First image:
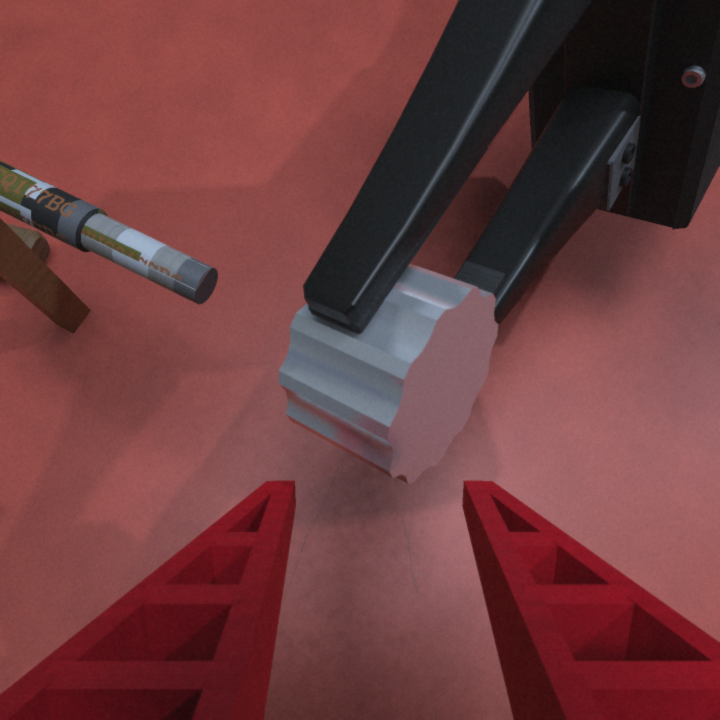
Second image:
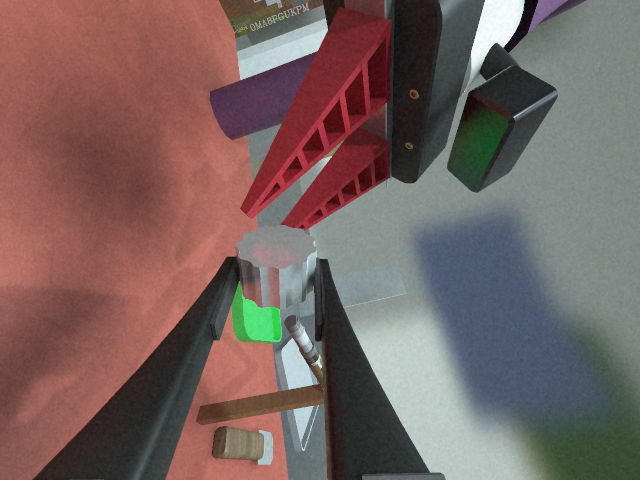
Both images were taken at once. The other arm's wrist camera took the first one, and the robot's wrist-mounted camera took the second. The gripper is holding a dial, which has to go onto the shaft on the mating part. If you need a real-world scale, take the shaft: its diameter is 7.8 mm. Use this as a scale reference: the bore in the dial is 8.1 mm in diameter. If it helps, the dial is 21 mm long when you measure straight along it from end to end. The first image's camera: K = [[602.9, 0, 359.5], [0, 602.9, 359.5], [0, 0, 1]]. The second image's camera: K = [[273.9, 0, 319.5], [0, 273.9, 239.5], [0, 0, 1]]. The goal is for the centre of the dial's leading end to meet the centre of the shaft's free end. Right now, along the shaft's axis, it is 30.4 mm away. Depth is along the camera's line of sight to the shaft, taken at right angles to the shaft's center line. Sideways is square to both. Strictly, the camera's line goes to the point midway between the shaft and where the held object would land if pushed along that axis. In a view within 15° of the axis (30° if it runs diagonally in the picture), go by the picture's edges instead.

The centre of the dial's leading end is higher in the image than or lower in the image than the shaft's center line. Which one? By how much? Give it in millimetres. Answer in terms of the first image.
Higher, 2.0 mm

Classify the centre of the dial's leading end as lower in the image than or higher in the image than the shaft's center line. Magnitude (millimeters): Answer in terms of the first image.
Higher, 2.0 mm

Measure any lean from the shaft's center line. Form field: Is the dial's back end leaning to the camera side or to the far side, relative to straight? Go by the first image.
The back end leans 20° to the camera side.

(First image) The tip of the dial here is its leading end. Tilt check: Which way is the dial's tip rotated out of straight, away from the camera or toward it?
The tip is rotated 20° away from the camera.

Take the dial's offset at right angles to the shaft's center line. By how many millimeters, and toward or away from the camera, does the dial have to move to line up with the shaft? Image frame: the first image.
4.3 mm away from the camera.

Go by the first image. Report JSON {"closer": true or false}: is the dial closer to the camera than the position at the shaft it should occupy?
{"closer": true}
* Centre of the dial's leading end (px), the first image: (345, 342)
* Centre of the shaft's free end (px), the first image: (206, 286)
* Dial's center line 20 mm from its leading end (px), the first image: (440, 384)
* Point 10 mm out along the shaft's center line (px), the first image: (250, 307)
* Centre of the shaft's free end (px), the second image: (291, 321)
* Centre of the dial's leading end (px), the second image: (278, 282)
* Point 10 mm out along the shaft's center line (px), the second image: (284, 309)
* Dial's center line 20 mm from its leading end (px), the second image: (277, 247)
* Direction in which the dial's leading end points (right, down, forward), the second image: [-0.05, 0.85, 0.53]
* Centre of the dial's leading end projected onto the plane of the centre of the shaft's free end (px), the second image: (299, 320)
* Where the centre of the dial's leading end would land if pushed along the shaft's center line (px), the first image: (202, 272)
